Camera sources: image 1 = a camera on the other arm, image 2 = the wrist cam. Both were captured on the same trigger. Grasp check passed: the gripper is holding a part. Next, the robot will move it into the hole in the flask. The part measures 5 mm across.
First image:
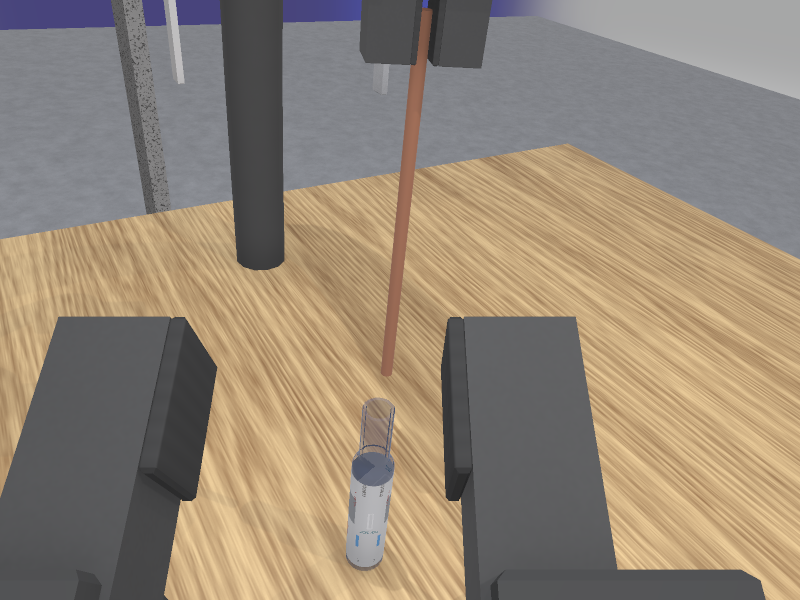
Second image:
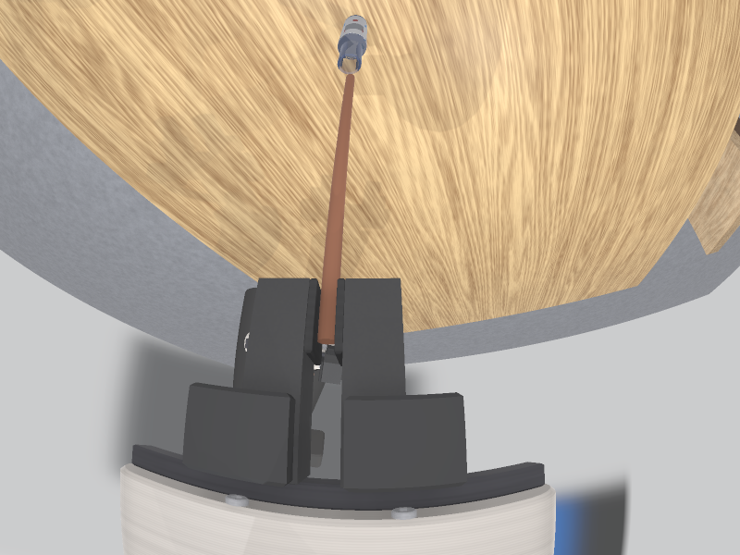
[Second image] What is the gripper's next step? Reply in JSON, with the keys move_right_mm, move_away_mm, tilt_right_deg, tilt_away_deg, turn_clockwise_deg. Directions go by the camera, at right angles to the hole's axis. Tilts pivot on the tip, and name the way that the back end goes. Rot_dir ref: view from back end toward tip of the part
{"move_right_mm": -1.7, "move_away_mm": -0.1, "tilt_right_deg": 0, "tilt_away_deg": 0, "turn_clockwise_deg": 0}
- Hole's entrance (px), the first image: (378, 409)
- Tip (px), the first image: (386, 372)
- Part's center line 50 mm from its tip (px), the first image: (396, 276)
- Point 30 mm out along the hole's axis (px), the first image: (383, 359)
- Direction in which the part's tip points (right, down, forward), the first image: [-0.09, 0.81, 0.57]
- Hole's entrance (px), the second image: (349, 64)
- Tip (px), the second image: (350, 77)
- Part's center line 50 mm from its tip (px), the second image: (345, 121)
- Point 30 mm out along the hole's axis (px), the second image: (346, 82)
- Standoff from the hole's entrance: 22.6 mm
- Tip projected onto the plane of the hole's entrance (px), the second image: (352, 64)
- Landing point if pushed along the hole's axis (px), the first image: (382, 409)
